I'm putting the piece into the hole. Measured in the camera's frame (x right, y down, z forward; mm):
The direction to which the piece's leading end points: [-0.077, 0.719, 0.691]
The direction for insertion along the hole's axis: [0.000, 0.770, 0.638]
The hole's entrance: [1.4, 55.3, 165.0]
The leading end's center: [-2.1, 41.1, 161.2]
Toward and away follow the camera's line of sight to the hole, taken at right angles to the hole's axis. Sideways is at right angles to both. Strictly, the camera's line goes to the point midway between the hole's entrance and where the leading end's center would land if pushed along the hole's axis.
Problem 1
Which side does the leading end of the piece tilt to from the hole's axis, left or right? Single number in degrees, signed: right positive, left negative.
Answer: -4

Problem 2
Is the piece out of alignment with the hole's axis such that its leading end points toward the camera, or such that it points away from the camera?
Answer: Away

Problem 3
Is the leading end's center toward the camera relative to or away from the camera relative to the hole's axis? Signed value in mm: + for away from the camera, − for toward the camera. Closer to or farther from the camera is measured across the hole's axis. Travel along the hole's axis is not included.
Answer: 6.1
